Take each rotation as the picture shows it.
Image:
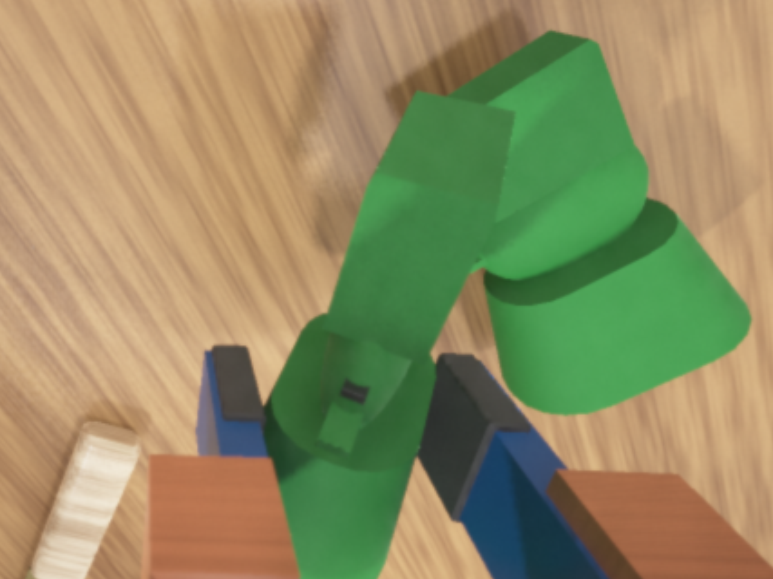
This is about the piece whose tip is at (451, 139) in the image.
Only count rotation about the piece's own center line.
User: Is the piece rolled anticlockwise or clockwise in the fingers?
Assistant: clockwise
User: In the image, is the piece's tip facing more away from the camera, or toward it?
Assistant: toward
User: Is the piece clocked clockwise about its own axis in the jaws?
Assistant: yes
